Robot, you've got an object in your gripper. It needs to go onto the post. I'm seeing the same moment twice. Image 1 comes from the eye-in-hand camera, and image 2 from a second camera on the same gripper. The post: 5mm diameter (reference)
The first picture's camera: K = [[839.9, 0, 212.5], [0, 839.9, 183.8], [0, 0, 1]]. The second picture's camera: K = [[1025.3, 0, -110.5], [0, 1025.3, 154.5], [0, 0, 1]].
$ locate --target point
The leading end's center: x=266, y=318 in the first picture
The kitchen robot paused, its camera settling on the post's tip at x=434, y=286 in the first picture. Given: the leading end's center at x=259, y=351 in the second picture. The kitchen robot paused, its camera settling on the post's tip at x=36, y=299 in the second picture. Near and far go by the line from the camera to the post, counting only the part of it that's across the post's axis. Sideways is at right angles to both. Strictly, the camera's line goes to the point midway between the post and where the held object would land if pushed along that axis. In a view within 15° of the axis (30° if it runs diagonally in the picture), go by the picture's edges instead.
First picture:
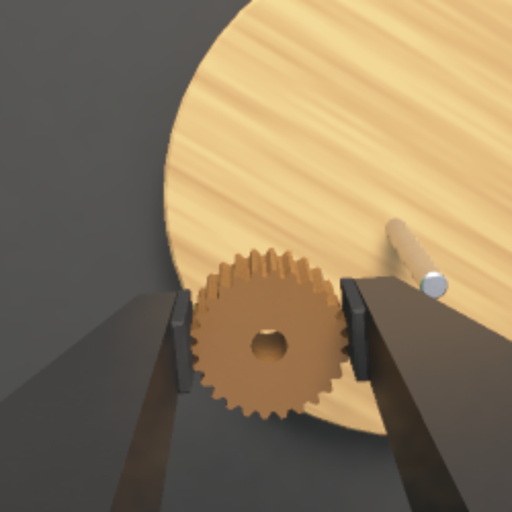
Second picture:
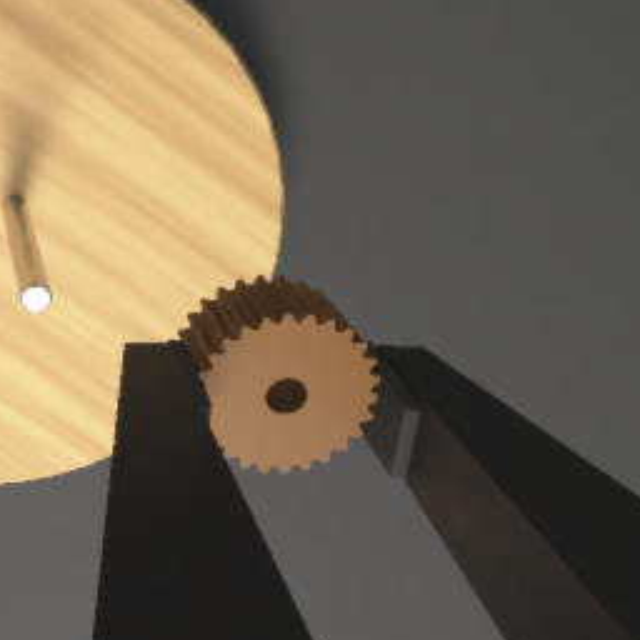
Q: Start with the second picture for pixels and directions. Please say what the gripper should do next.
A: Shift the object 0.027 m left and 0.014 m to the near side. Then slide it straight on.
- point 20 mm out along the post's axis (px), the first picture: x=463, y=329
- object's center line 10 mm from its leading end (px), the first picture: x=268, y=341
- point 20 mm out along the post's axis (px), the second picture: x=52, y=365
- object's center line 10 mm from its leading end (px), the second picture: x=282, y=389
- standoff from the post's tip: 0.013 m
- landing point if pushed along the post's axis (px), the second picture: x=233, y=310
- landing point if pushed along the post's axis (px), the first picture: x=264, y=291
